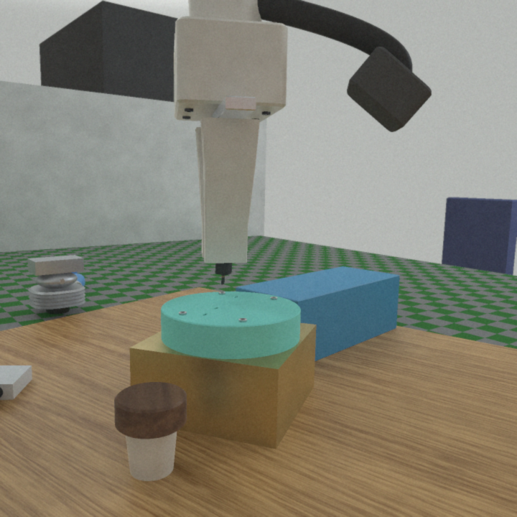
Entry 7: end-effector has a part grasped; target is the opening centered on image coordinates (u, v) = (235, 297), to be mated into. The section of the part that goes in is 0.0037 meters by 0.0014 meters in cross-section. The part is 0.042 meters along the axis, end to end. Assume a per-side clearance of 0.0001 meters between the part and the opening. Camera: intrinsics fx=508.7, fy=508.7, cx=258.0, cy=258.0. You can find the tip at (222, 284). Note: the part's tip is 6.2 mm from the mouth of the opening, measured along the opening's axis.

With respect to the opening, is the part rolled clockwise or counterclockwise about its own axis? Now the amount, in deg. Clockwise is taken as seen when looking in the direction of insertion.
Unclear from this view: somewhere between 32° clockwise and 44° counterclockwise. I'd look again from closer, or from another side.

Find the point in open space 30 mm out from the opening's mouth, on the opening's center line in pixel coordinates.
(236, 246)

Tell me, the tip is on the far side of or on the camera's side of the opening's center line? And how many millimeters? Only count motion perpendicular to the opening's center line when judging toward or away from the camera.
Can't tell exactly from this view: somewhere between 2.0 mm to the camera's side and 10.0 mm to the far side. A closer look or another angle would help.

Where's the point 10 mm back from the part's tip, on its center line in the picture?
(223, 268)

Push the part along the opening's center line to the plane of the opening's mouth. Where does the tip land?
(222, 294)

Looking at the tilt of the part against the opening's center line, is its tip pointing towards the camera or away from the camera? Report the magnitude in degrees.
Unclear from this view: probably between 30° towards and 9° away. A closer look or another angle would help.

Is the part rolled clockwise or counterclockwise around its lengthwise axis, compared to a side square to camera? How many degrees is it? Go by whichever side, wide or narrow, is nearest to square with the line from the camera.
Unclear from this view: somewhere between 73° clockwise and 3° counterclockwise. A closer look or another angle would help.

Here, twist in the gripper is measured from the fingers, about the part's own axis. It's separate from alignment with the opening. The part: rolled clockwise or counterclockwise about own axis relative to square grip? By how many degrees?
Unclear from this view: probably between 64° clockwise and 12° counterclockwise. I'd look again from closer, or from another side.

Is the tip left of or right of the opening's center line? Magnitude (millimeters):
7.8 mm left

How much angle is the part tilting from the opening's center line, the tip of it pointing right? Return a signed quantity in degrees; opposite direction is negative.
-3
